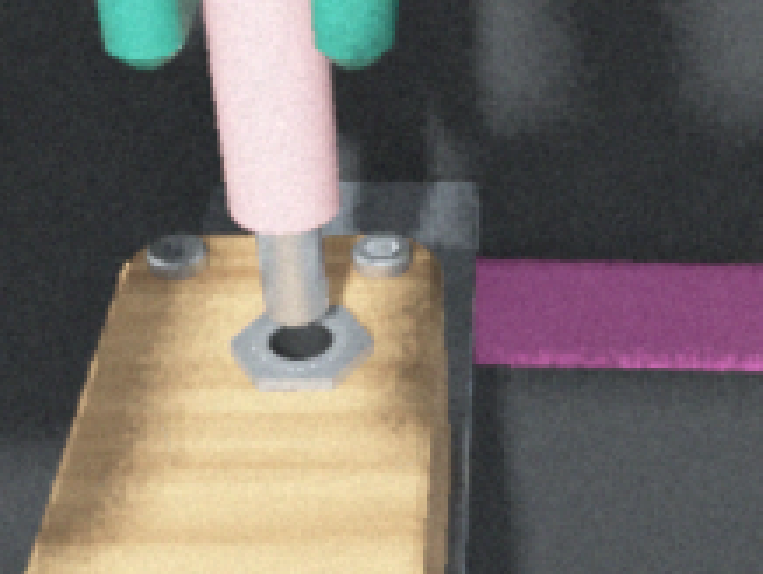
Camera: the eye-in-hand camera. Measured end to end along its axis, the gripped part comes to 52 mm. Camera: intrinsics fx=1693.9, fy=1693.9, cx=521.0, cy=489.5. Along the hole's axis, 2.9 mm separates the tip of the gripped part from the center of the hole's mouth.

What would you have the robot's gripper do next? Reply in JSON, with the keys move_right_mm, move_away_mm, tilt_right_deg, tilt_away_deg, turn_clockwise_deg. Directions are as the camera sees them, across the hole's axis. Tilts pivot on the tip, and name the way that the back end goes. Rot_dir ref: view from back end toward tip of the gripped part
{"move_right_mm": 0.1, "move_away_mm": 0.1, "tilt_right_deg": 0, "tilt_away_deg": 0, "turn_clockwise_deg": 0}
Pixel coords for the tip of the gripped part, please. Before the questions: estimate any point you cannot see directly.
(297, 314)
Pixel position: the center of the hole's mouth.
(301, 340)
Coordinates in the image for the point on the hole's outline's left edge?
(267, 344)
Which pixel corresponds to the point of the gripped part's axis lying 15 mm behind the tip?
(281, 160)
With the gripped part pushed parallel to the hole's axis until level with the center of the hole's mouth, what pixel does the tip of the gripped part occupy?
(300, 341)
